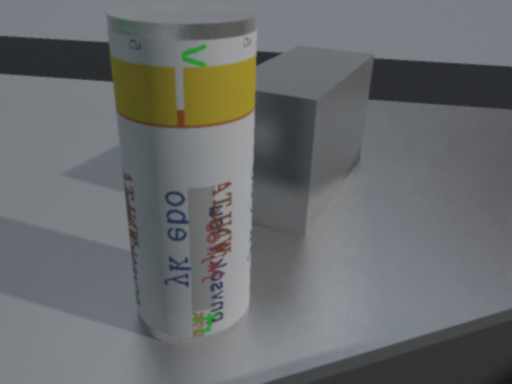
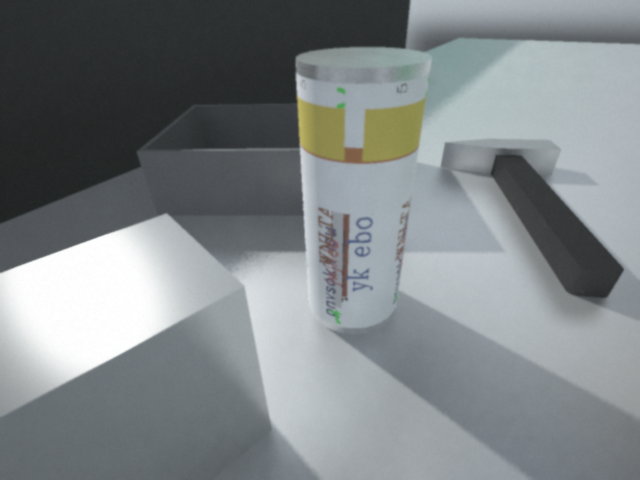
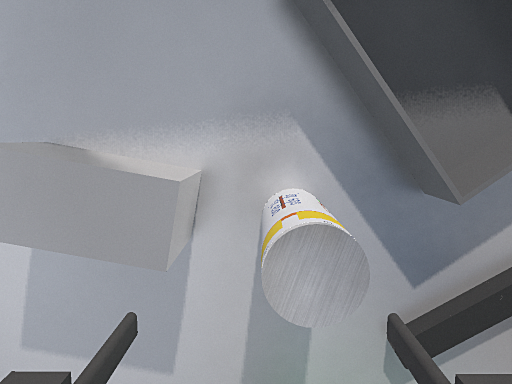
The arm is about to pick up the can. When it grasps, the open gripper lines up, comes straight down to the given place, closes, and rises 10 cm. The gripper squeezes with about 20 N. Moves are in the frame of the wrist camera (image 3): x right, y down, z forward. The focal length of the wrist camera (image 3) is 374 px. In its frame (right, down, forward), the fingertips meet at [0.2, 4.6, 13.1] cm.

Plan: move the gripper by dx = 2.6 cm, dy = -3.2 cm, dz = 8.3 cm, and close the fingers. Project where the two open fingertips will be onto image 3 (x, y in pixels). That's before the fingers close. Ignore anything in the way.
[229, 217] and [381, 217]

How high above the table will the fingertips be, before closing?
9.9 cm

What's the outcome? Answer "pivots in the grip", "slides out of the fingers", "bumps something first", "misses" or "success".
slides out of the fingers

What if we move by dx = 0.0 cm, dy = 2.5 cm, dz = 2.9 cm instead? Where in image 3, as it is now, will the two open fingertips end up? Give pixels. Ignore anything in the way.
[159, 358] and [362, 359]

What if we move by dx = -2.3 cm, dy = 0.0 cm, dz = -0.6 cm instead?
[63, 330] and [324, 331]

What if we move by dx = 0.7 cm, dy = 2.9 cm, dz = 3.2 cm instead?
[177, 364] and [377, 365]

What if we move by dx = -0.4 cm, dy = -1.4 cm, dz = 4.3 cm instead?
[158, 261] and [345, 261]

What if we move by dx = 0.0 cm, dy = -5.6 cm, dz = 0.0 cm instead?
[137, 165] and [386, 164]

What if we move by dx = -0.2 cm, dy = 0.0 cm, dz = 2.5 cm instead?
[152, 303] and [361, 303]

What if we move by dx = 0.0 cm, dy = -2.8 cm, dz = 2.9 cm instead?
[159, 235] and [362, 235]
